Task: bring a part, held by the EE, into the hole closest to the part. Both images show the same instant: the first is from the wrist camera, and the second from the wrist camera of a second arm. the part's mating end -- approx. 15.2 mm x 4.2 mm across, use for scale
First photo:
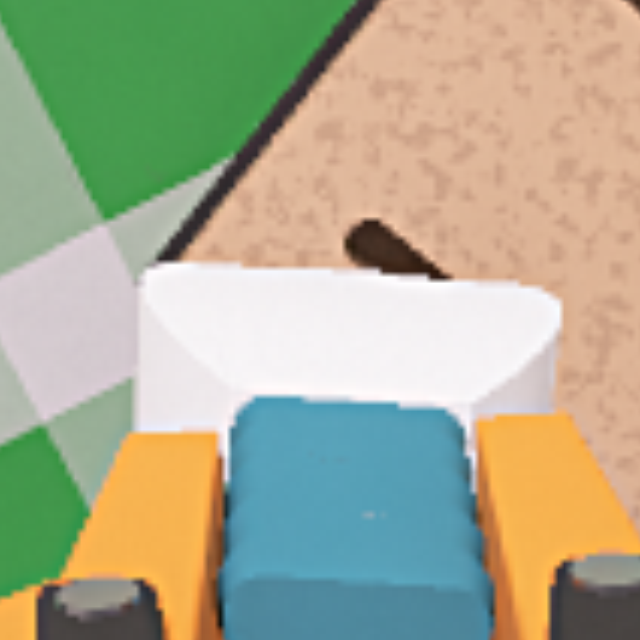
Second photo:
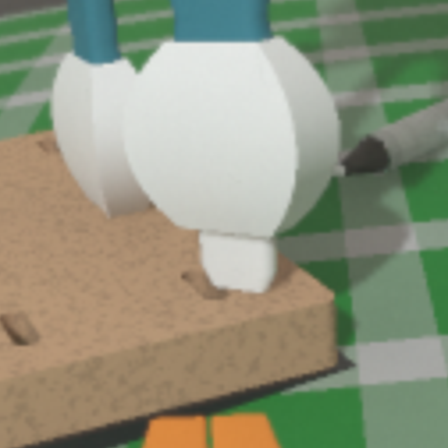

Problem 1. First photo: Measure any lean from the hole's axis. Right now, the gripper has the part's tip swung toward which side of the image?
Left
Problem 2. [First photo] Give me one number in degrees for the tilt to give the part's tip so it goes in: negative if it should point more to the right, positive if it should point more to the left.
-2°
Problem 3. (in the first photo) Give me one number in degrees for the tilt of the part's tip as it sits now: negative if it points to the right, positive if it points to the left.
+2°
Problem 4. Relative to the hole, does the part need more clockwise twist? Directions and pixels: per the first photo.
Yes.
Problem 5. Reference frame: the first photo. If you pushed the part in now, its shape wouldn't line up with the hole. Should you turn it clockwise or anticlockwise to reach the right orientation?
Turn it clockwise.
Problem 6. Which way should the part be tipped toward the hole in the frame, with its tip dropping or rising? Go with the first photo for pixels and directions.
dropping
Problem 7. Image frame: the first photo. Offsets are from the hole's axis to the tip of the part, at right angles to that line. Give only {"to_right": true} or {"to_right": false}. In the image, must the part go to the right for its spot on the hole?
{"to_right": true}
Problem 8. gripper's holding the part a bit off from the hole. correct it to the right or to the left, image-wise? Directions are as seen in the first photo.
to the right
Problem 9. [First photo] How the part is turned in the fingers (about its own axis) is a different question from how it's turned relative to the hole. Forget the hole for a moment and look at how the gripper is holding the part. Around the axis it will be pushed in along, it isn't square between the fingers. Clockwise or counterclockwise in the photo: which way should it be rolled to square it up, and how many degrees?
counterclockwise, 7 degrees
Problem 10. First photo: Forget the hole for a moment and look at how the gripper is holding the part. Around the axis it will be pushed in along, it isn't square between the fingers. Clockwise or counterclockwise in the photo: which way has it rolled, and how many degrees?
clockwise, 7 degrees
